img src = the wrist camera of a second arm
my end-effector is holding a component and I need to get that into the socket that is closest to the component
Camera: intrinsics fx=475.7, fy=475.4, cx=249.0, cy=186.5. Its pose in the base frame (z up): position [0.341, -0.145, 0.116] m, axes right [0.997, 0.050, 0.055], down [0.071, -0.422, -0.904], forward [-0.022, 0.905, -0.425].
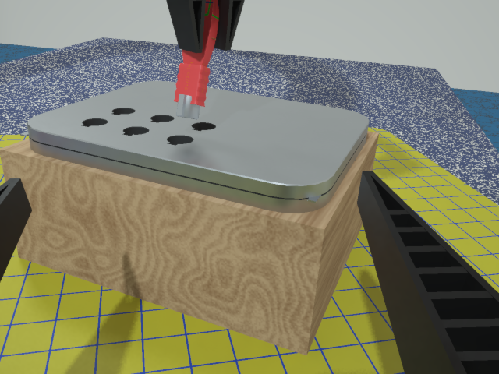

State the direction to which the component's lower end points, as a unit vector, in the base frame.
[-0.10, -0.33, -0.94]
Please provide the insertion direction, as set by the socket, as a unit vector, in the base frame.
[0.00, 0.00, -1.00]
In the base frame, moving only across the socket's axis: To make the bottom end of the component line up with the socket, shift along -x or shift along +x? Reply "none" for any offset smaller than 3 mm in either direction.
none
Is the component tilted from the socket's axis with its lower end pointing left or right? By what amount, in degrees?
9 degrees left
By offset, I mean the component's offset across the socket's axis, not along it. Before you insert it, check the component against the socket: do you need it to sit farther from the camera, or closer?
Closer
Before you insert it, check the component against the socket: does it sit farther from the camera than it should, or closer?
Farther
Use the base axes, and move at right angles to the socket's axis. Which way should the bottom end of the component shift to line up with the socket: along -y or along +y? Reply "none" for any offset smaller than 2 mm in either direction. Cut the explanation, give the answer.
-y
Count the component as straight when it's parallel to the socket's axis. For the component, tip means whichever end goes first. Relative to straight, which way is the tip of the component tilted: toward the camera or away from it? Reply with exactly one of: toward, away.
toward
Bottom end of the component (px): x=187, y=117
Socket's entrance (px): x=180, y=139
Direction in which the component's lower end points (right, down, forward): [-0.16, 0.98, 0.11]
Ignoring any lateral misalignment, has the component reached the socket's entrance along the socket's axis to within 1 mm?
No
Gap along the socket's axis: 7.9 mm
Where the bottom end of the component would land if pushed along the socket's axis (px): x=187, y=136
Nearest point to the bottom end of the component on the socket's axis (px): x=180, y=120
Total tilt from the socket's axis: 20 degrees
